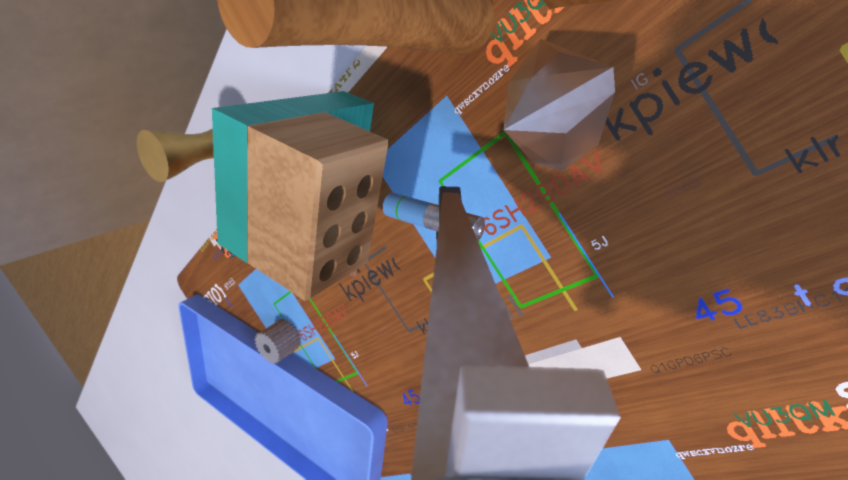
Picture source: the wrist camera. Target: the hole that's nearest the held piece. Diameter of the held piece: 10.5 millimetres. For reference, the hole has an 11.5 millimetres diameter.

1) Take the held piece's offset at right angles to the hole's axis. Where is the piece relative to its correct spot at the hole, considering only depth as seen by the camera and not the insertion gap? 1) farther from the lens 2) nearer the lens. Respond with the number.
2
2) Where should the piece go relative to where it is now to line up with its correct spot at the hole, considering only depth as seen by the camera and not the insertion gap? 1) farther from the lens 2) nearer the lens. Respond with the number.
1
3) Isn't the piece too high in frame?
No
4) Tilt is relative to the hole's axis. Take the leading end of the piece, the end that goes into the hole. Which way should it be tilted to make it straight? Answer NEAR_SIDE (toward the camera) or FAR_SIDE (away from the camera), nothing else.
NEAR_SIDE
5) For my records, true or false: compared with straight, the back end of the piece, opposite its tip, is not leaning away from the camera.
True
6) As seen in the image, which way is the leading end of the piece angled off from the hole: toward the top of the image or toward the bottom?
bottom
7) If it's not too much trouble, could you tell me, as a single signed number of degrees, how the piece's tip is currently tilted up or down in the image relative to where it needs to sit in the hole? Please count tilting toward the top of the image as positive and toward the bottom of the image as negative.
-8°
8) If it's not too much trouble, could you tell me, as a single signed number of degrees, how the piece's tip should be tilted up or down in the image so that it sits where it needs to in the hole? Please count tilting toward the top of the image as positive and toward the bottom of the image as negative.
+8°
